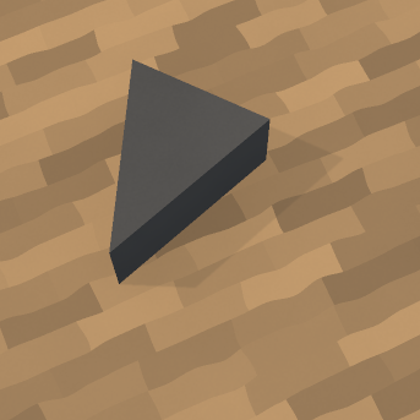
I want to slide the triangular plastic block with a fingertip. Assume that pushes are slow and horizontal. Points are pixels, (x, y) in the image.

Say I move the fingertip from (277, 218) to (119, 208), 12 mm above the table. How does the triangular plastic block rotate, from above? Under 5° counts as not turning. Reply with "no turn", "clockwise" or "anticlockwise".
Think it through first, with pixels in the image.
In the image, it goes mostly left.
The center of mass is at (173, 161).
The push's line passes below the center of mass.
Pushing left, below the center of mass, turns it clockwise.
Answer: clockwise
